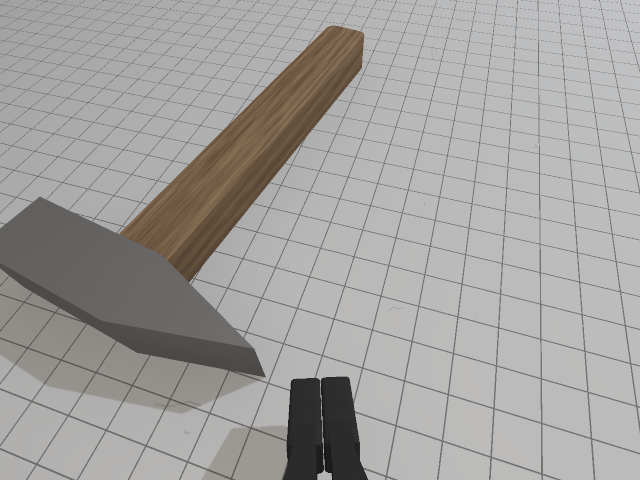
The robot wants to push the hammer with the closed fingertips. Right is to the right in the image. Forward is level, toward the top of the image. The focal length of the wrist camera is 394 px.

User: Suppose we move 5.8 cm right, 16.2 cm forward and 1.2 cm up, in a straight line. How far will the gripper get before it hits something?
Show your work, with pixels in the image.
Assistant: Path of the gripper's tip: (320, 390) to (428, 70)
Height above the table: 1.9 cm to 3.1 cm
Nothing is in the way.
Answer: All the way

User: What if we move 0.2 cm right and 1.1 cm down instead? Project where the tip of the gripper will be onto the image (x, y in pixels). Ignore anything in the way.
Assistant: (328, 399)

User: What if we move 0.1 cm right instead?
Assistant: (323, 390)

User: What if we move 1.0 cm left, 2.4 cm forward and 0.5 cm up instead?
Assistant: (290, 315)

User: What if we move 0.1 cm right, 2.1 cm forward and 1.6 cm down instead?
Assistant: (324, 345)

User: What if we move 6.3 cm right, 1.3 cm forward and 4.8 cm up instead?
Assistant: (581, 275)

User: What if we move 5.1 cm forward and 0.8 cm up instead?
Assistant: (320, 246)
